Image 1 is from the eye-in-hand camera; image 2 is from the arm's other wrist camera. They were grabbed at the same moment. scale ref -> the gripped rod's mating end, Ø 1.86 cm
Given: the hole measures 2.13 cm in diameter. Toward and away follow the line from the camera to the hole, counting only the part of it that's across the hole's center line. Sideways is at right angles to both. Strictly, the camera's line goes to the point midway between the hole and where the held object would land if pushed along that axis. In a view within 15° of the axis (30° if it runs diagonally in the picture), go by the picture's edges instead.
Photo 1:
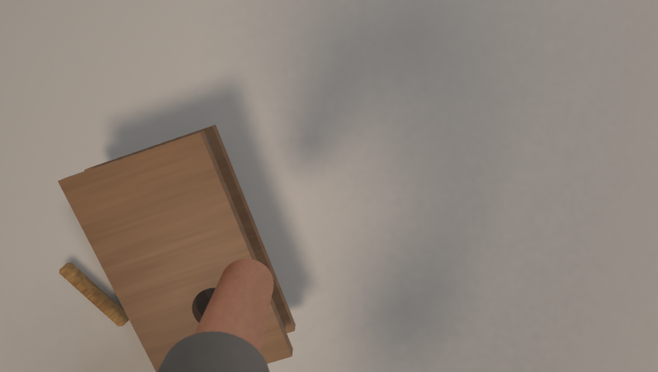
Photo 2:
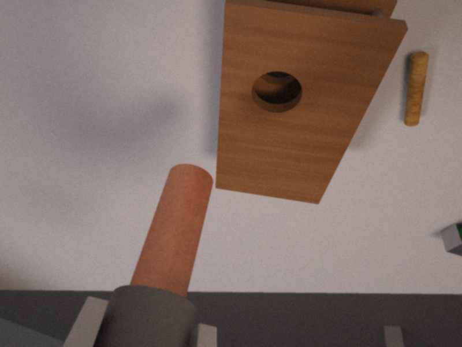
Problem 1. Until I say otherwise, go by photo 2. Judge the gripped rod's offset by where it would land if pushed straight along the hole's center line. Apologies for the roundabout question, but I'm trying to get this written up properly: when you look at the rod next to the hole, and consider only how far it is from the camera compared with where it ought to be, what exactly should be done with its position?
Move it closer to the camera

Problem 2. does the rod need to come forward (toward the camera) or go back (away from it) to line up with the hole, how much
forward, 24.1 mm

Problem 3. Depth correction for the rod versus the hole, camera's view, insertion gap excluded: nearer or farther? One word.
nearer

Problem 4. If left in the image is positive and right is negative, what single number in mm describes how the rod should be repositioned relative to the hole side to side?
-28.2 mm

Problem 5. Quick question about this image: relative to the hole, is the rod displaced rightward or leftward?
It's displaced leftward.

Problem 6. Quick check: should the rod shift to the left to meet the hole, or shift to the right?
It should shift to the right.
